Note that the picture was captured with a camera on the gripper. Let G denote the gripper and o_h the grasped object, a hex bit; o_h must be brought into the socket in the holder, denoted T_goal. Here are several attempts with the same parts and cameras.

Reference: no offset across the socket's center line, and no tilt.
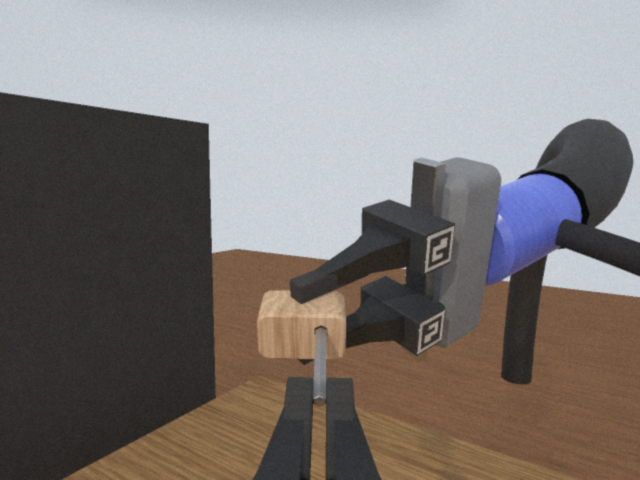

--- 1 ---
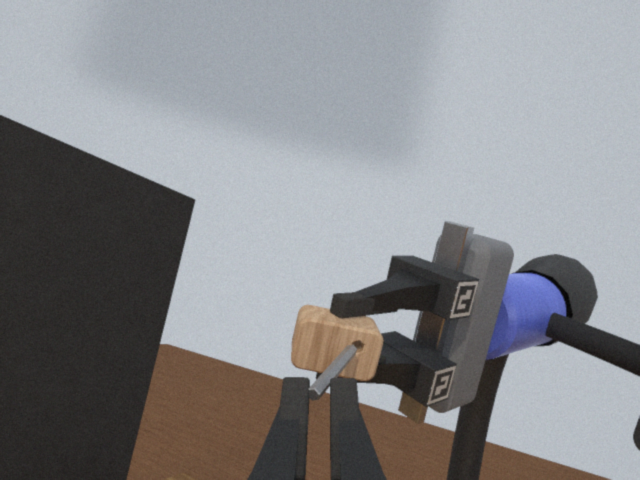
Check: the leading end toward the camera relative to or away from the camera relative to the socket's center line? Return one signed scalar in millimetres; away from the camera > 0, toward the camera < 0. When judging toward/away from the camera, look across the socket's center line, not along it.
-1
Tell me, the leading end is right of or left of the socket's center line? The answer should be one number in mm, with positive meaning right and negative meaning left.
-2
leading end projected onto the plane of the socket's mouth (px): (350, 346)
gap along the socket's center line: 3 mm

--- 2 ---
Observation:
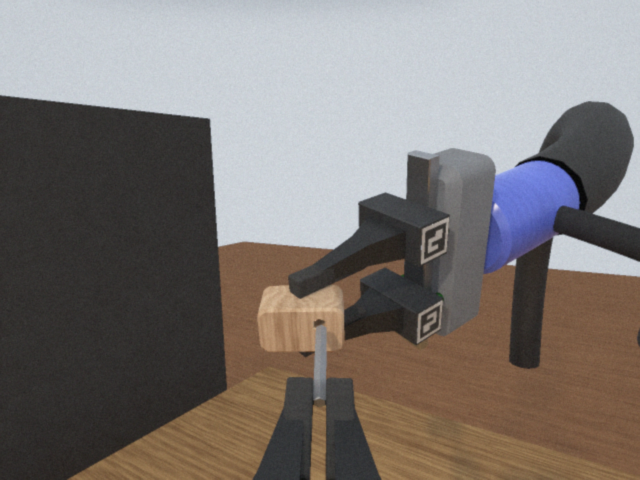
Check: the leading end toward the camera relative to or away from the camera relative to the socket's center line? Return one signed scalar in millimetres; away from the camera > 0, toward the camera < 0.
-2
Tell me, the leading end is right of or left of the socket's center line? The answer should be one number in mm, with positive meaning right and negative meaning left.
1
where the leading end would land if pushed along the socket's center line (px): (321, 321)
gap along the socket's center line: 5 mm

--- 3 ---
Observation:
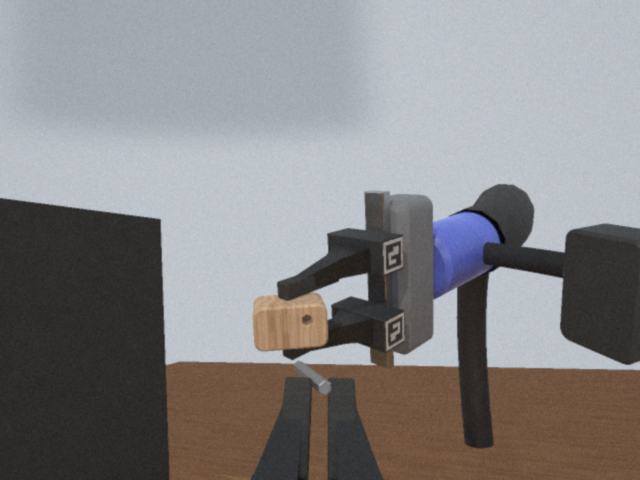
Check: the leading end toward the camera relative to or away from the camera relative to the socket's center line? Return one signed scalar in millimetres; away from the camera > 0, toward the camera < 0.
4
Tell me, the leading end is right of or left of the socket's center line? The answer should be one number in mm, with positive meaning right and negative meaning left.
-7
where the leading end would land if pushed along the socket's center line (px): (292, 333)
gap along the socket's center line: 29 mm

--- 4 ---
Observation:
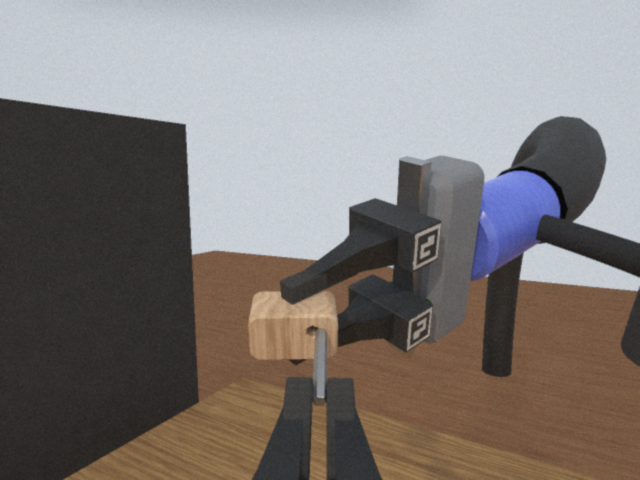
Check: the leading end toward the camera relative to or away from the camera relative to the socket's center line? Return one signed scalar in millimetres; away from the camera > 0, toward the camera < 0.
0
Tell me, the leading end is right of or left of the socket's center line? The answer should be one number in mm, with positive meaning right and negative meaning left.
3
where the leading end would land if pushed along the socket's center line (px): (320, 331)
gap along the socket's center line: 0 mm

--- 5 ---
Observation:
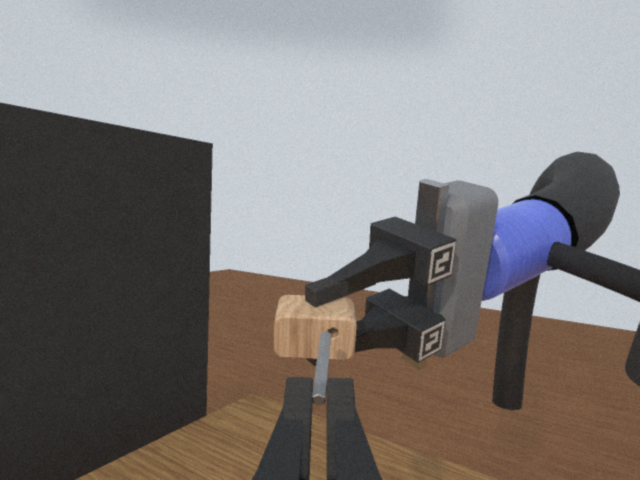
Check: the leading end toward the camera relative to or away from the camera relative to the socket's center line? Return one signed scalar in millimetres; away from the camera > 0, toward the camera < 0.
-6
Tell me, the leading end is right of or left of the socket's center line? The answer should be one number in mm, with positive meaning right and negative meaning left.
-3
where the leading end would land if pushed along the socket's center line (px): (325, 319)
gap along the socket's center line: 11 mm
